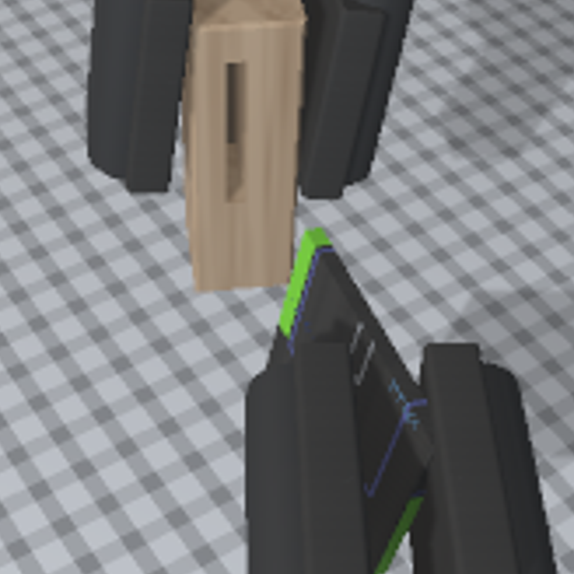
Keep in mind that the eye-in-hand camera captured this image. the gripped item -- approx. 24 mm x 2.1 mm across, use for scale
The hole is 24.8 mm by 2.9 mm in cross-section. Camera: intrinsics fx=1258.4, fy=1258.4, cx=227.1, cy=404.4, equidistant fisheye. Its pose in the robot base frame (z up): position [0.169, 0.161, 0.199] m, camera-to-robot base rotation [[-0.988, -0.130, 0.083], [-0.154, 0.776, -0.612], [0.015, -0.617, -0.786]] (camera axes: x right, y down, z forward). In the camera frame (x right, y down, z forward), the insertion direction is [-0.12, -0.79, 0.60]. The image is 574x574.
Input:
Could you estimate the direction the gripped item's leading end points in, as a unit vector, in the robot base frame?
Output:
[0.50, -0.87, 0.01]

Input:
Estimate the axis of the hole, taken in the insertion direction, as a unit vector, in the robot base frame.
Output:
[0.27, -0.96, 0.01]

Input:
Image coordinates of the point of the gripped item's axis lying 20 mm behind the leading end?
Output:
(361, 429)

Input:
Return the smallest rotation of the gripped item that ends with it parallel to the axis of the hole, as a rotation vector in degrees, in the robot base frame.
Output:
[0, 0, -14]

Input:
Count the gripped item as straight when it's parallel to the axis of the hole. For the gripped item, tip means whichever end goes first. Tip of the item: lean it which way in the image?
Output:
Right

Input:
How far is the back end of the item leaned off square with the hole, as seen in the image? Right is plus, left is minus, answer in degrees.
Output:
14°

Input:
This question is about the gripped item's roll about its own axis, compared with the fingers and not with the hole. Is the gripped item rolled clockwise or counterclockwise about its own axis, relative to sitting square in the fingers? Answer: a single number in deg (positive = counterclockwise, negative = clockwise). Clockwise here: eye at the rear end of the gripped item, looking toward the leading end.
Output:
-11

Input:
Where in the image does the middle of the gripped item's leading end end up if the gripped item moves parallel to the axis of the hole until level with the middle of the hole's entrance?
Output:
(257, 142)

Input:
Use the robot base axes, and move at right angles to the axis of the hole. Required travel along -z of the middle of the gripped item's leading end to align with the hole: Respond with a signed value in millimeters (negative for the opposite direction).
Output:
-1.4

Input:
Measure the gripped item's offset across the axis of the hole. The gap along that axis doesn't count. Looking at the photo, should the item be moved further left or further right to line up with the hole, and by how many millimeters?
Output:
Further left, 2.6 mm

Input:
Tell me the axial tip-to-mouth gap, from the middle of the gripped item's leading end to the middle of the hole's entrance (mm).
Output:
29.2

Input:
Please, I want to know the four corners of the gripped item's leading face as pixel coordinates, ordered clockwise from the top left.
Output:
(304, 228), (320, 226), (278, 368), (263, 371)

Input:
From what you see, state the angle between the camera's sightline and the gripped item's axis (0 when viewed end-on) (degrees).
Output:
53

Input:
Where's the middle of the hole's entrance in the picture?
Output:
(237, 135)

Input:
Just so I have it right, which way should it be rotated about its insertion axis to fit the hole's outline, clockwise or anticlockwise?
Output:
Anticlockwise

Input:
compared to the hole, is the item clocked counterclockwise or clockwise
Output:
clockwise

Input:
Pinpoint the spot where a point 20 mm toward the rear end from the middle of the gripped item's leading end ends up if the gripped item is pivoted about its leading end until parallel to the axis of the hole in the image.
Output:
(317, 438)

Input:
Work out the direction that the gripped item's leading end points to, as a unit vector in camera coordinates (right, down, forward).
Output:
[-0.36, -0.74, 0.56]

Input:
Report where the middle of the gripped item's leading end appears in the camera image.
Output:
(290, 302)

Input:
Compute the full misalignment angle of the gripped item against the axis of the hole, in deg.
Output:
14
